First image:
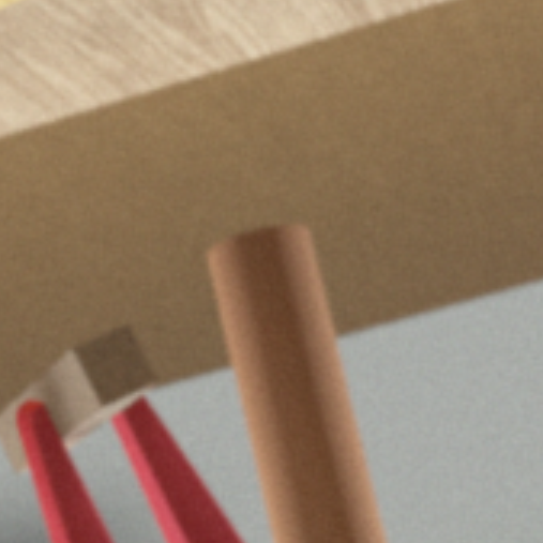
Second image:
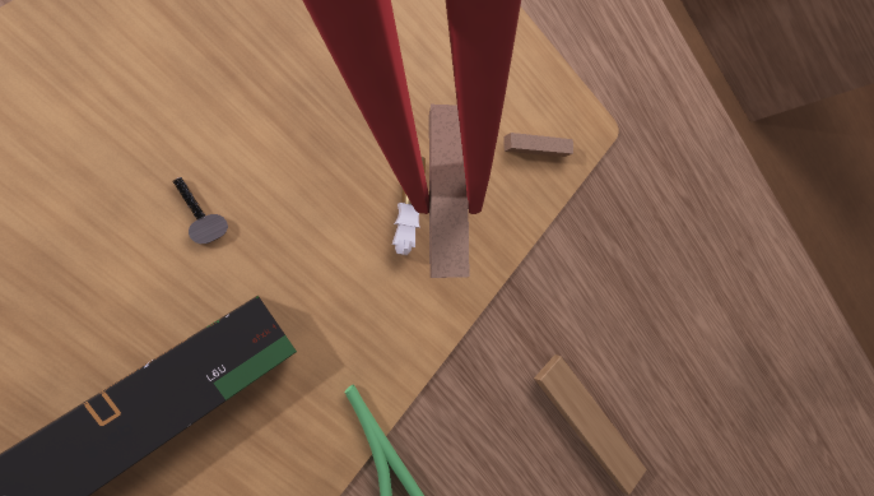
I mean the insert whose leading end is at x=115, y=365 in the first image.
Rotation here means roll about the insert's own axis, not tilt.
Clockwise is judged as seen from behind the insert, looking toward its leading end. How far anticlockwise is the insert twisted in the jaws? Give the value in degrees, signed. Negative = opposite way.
12
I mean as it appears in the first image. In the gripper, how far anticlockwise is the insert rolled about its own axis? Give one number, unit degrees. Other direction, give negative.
-12
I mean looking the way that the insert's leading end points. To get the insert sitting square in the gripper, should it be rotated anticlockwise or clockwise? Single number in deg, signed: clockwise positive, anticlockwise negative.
12
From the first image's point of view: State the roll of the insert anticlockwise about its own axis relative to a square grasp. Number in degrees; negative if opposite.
-12
